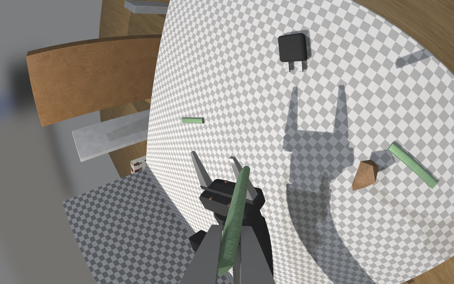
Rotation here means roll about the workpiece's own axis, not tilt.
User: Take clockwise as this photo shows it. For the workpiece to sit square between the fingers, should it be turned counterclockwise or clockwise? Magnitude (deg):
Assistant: 28° counterclockwise
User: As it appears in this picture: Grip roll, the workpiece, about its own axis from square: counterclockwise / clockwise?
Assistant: Clockwise
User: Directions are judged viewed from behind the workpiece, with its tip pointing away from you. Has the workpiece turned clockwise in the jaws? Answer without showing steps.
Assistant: Yes
